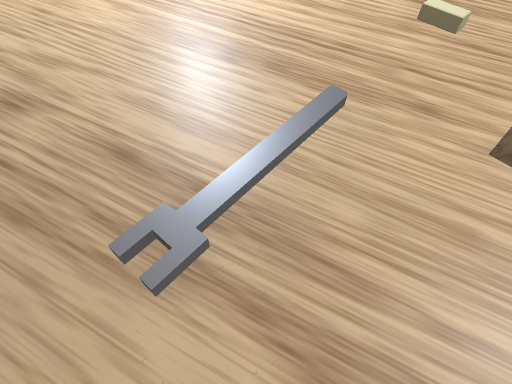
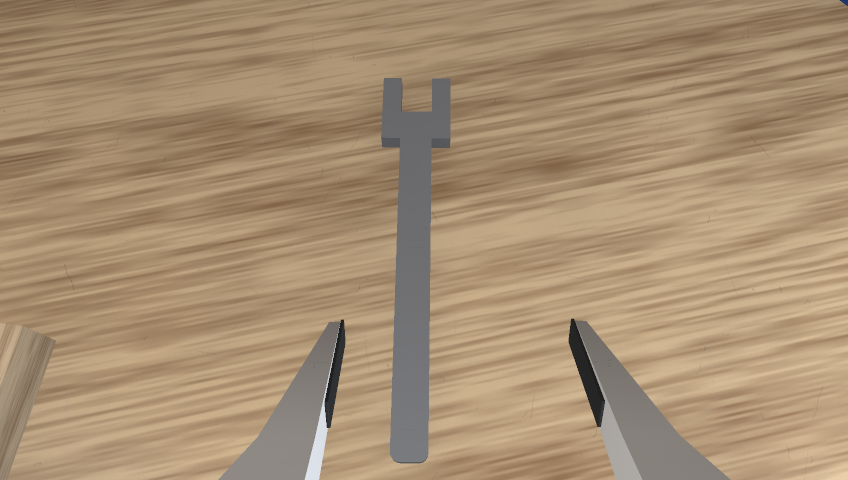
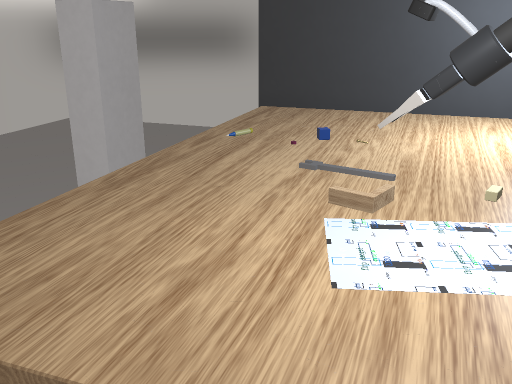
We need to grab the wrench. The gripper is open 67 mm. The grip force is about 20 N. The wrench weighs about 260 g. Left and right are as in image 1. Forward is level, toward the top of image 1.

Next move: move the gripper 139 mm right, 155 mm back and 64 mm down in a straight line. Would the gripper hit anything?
No
